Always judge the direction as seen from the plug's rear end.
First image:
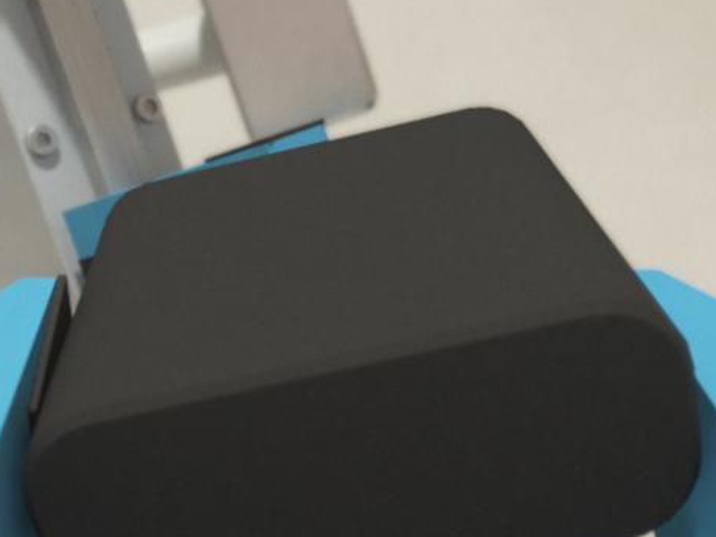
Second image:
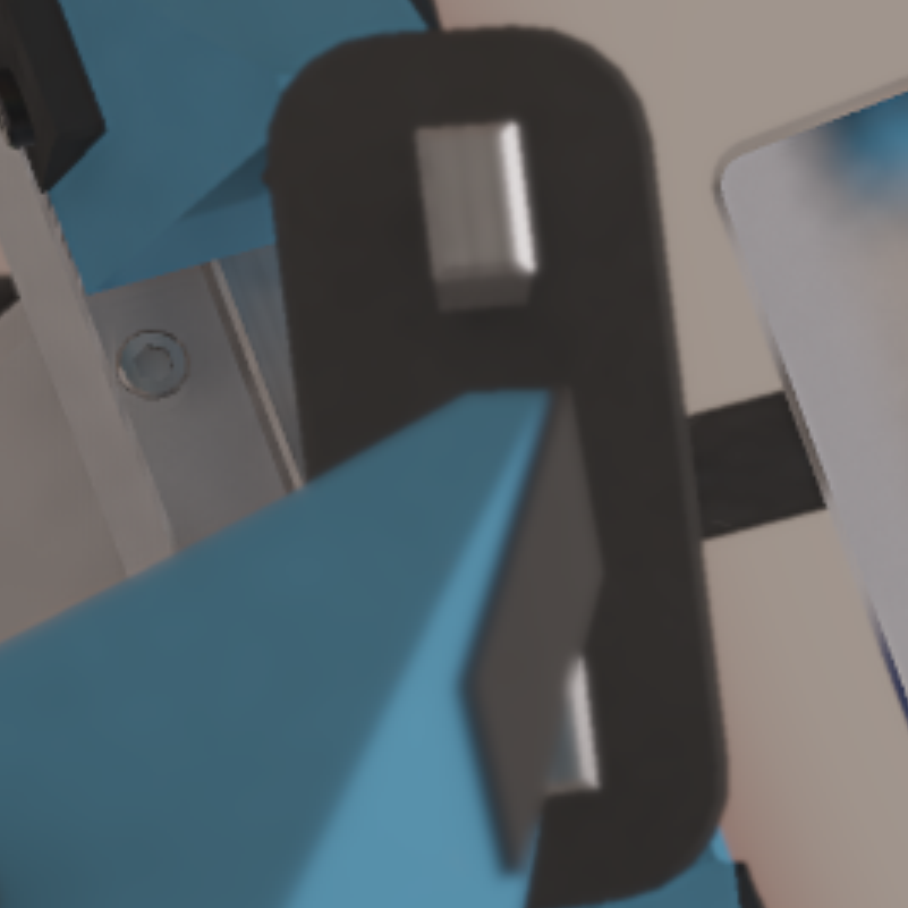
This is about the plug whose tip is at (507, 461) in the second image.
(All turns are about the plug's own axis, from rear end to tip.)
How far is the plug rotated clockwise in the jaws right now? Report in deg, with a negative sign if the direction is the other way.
-13
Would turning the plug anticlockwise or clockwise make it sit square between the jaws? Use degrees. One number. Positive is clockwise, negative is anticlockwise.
+13
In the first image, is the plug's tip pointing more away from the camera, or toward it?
away
